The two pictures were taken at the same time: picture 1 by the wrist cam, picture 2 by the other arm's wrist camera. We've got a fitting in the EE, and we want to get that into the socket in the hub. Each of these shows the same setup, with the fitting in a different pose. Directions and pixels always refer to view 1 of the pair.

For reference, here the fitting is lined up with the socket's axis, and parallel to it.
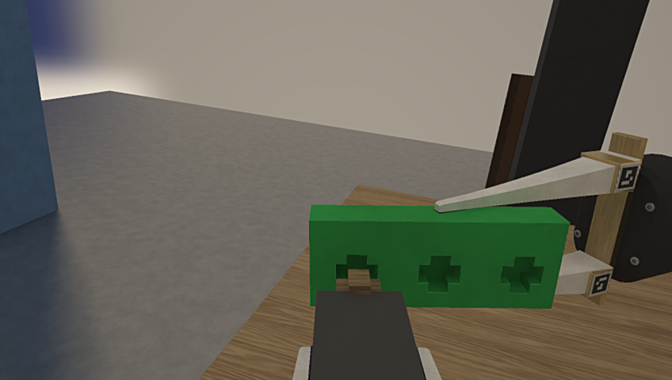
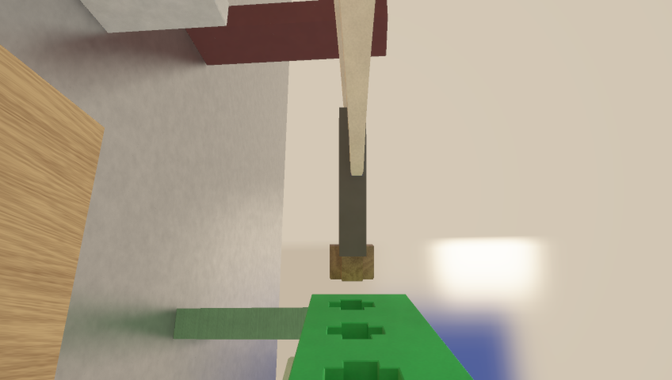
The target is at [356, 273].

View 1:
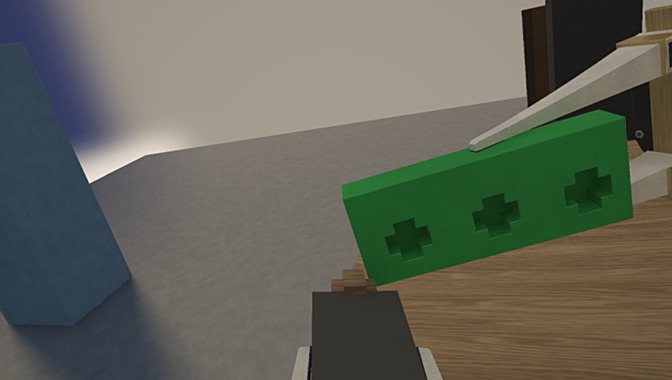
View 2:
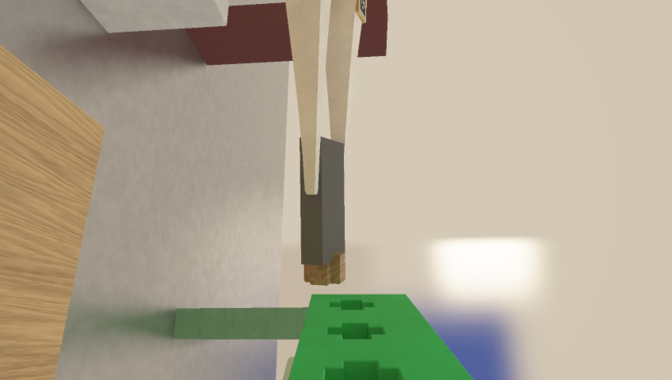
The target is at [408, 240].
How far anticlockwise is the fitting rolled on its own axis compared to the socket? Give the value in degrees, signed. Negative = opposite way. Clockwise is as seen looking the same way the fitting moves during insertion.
-18
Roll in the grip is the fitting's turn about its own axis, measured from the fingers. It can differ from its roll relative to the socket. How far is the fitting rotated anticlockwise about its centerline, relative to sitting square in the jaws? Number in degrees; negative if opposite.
0
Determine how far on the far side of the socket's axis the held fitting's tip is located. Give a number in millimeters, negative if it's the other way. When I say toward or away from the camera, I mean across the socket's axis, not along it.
15.7
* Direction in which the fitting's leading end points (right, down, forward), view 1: [-0.05, -0.34, 0.94]

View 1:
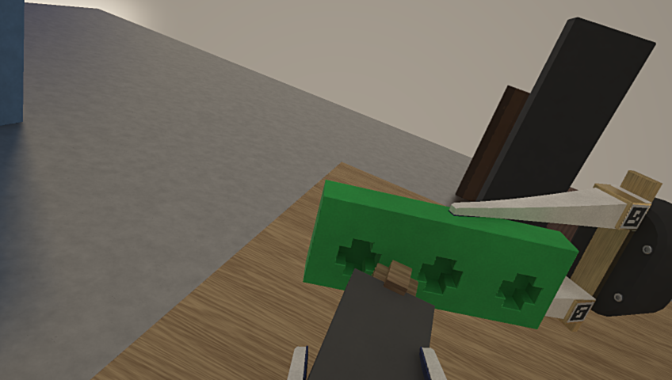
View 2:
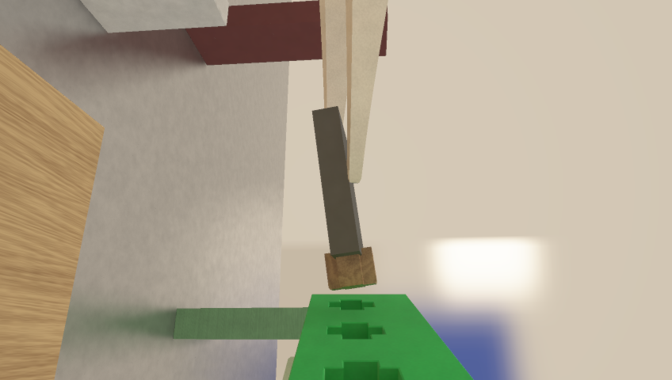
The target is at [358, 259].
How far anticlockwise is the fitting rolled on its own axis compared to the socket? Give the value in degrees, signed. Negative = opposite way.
-6
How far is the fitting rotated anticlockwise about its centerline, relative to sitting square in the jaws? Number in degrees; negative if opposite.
-18
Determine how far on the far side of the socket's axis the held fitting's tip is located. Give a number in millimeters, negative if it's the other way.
5.7
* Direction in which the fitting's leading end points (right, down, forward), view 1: [0.29, -0.44, 0.85]

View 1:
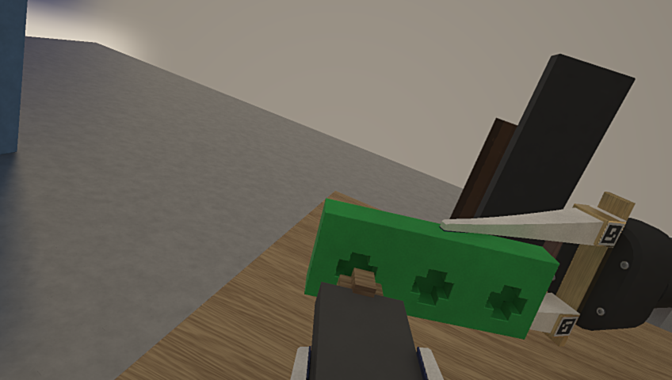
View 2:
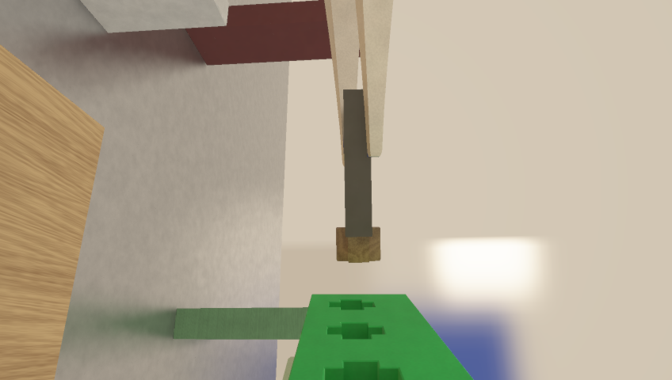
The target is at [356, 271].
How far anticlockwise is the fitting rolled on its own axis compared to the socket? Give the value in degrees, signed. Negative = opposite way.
-2
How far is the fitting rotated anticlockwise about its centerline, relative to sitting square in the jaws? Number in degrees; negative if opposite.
-15
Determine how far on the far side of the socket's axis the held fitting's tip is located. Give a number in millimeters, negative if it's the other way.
-3.4
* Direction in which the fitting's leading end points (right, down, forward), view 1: [0.00, -0.34, 0.94]

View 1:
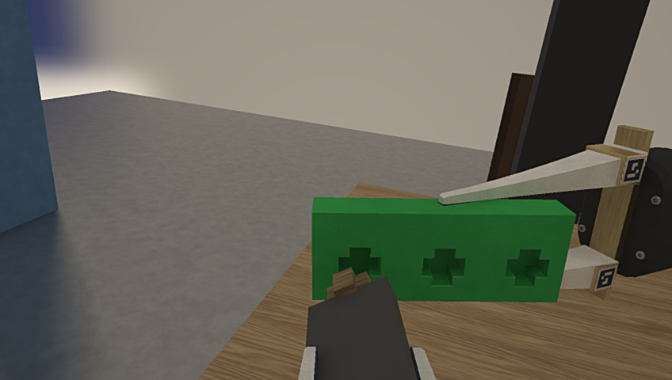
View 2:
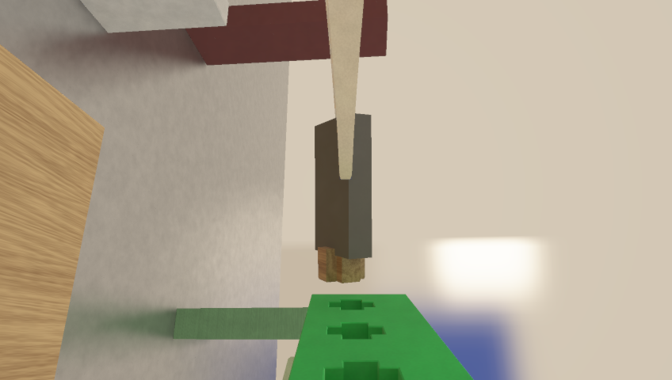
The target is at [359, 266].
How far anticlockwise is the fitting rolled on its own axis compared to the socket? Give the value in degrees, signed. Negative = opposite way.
25
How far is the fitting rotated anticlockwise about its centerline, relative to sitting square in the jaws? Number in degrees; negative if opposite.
25
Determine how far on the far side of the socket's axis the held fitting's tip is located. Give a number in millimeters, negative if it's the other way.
3.9
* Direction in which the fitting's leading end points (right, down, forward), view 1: [-0.02, -0.34, 0.94]
